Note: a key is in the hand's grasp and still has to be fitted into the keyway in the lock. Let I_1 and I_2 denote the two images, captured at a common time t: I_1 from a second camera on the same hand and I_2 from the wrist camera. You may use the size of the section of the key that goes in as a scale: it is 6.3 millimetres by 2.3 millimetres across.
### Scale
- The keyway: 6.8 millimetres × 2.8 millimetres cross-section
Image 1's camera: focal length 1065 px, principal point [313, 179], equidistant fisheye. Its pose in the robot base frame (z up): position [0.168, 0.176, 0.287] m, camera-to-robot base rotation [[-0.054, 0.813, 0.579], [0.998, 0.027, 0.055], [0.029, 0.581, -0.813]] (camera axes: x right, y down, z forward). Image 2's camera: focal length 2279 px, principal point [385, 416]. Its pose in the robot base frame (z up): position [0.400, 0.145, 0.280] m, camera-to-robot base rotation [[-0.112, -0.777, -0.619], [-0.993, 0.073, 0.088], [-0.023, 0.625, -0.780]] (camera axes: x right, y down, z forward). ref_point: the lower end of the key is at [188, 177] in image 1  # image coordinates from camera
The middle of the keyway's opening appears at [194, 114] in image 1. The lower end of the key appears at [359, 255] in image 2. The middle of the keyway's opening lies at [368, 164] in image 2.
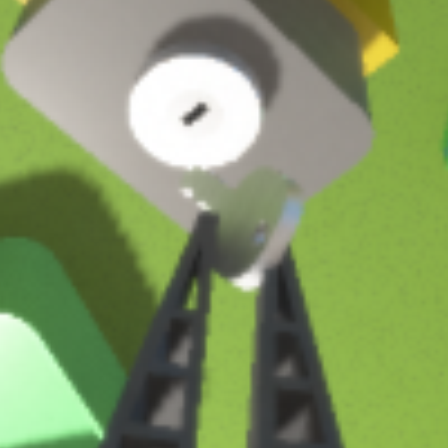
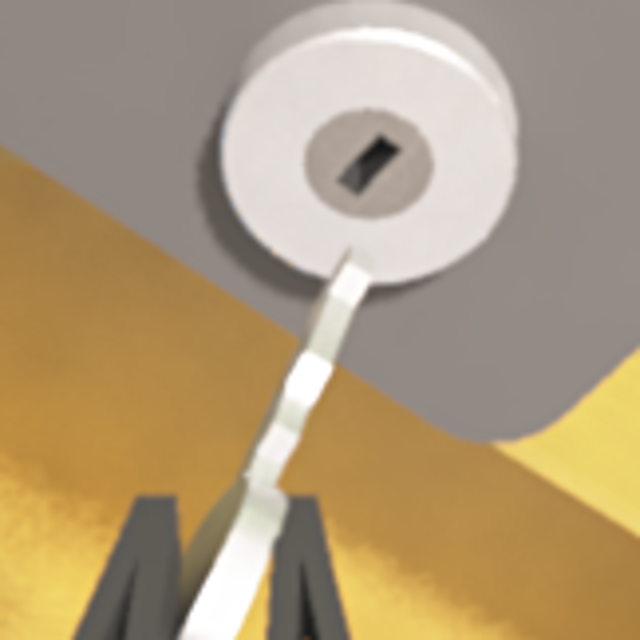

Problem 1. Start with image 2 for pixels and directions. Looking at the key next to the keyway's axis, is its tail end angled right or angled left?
left

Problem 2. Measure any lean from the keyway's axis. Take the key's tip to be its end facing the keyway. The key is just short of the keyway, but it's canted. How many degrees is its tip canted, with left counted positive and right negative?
-19°

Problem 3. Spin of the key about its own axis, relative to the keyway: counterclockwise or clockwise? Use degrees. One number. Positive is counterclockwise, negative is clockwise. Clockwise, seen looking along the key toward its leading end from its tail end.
11

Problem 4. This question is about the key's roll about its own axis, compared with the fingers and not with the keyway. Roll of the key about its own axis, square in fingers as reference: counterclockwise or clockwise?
clockwise

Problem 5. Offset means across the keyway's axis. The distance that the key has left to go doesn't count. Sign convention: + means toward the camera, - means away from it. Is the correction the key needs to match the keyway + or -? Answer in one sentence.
The correction is -.

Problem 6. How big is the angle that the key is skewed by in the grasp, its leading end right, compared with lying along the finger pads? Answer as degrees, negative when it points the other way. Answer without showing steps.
21

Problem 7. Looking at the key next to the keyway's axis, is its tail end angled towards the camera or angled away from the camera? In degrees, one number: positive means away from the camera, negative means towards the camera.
24

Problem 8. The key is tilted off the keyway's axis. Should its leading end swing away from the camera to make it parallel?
yes
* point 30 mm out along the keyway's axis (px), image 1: [184, 200]
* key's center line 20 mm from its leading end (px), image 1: [224, 204]
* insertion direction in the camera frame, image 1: [-0.03, -0.58, 0.81]
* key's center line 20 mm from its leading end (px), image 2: [271, 448]
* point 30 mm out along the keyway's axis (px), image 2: [358, 360]
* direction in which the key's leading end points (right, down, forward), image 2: [0.36, -0.83, 0.43]
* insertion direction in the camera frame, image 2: [0.02, -0.62, 0.78]
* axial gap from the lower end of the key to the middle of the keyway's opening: 18.7 mm
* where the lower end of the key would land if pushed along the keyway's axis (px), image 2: [366, 139]
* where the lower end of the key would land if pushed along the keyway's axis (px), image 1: [194, 125]

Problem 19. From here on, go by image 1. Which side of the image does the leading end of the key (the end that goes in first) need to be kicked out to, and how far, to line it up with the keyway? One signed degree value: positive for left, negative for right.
-20°
